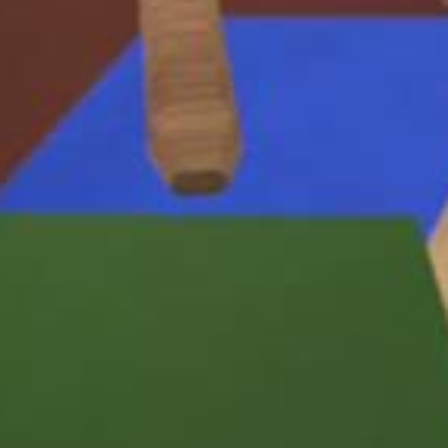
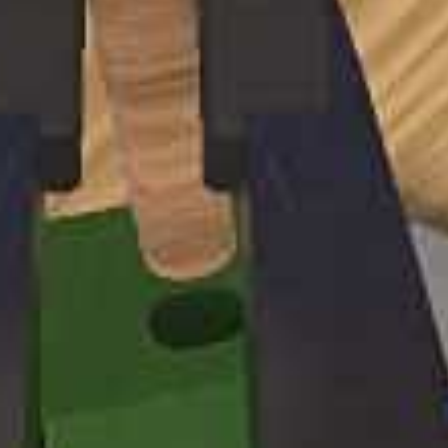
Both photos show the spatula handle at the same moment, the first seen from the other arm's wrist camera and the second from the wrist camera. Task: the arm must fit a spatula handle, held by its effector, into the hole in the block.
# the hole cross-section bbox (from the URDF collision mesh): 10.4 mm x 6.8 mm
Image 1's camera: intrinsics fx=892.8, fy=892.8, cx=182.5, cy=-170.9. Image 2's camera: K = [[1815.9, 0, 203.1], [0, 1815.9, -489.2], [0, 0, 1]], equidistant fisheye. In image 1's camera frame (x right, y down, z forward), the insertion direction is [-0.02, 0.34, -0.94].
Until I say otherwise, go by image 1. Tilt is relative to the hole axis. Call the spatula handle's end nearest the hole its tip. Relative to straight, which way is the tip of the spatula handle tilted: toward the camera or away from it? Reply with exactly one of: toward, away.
away
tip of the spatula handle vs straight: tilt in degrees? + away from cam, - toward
+8°
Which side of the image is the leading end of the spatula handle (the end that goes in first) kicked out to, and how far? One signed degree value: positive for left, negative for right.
-5°
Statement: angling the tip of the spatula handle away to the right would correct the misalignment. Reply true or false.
false
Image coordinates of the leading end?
x=198, y=183
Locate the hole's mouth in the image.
x=206, y=297
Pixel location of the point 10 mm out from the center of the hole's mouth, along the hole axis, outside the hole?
x=205, y=202
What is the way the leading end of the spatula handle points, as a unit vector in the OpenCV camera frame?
[0.08, 0.47, -0.88]
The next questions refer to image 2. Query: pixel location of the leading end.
x=192, y=262
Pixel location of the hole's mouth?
x=198, y=317
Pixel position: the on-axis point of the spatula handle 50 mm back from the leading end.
x=150, y=21
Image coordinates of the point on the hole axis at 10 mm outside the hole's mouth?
x=197, y=270
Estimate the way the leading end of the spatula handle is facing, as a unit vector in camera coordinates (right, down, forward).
[0.06, 0.70, 0.71]
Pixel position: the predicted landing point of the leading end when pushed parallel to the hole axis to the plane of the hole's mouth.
x=193, y=320
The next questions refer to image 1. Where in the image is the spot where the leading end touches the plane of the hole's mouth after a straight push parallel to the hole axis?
x=199, y=295
